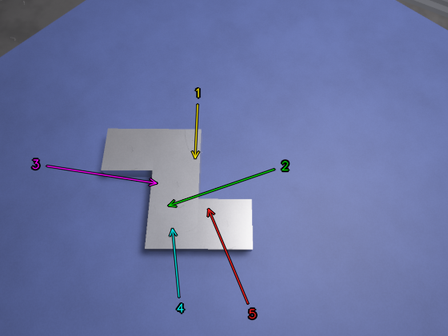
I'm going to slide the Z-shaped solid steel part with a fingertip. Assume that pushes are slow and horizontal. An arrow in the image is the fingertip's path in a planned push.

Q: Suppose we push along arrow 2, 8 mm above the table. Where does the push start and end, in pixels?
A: From (274, 169) to (168, 205)

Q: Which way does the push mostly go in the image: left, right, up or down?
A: left

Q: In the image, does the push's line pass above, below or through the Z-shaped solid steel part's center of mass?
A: Below it

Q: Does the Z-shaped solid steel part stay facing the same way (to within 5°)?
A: No
